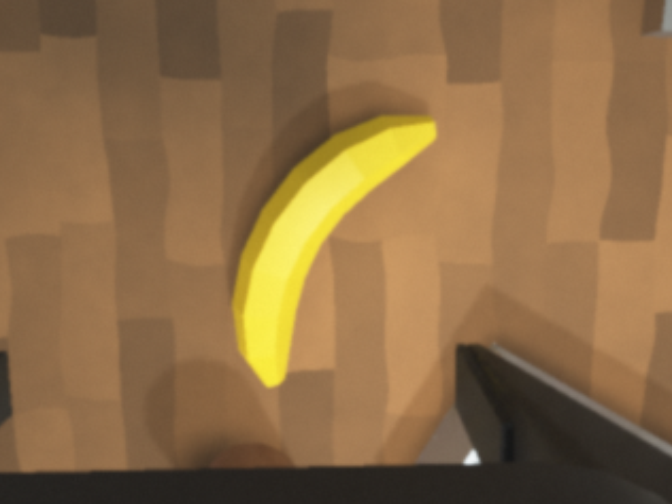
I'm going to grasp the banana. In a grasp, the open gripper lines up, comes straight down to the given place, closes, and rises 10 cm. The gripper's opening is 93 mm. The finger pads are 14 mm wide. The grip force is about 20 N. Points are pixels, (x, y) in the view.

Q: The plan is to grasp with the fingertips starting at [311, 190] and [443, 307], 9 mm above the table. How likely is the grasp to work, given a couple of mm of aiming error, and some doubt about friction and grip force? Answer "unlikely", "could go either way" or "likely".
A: unlikely
